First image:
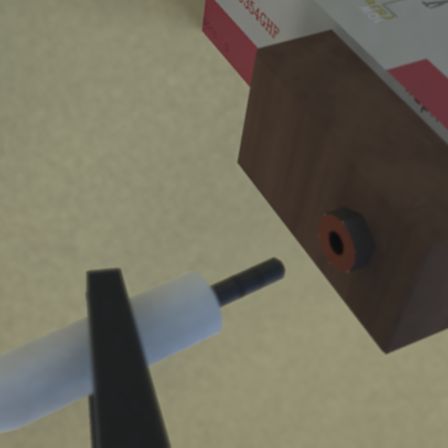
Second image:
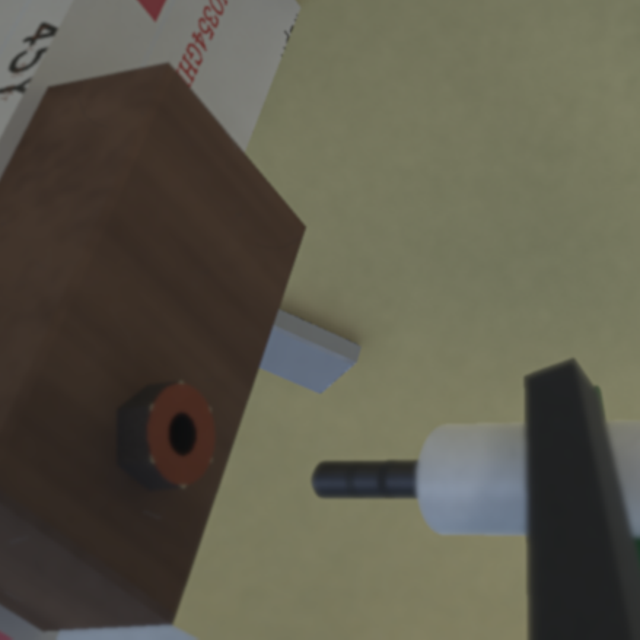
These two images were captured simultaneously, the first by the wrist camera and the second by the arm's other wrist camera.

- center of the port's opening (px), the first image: (336, 243)
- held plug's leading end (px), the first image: (280, 266)
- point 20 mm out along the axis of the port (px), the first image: (230, 280)
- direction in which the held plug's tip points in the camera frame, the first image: [0.86, -0.34, 0.38]
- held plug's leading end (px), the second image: (319, 479)
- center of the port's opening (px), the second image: (182, 434)
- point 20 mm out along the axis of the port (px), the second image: (360, 415)
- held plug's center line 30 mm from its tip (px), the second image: (604, 478)
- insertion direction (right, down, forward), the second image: [-0.94, 0.13, 0.31]
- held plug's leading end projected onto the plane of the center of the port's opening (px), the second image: (197, 490)
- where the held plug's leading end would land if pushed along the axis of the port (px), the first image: (355, 240)
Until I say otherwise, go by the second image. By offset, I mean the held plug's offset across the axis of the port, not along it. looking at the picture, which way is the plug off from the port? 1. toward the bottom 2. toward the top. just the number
1
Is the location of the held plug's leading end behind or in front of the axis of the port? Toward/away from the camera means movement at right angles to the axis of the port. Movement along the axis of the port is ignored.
behind
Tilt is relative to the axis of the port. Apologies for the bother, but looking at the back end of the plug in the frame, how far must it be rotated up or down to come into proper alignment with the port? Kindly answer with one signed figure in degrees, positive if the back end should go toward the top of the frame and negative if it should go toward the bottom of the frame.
+4°
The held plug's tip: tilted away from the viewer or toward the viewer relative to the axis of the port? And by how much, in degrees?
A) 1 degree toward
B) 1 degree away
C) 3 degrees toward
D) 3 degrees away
D
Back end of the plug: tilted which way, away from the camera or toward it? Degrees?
Toward the camera, 3°
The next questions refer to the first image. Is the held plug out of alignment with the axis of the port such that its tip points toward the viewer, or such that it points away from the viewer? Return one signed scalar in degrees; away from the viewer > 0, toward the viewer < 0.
+2
